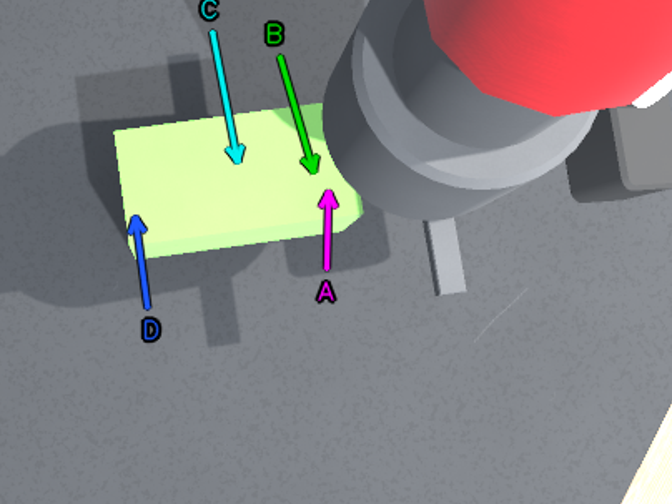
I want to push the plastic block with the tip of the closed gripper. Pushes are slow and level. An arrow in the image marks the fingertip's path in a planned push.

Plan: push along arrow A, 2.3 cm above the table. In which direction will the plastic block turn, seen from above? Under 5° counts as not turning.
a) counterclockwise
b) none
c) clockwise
a
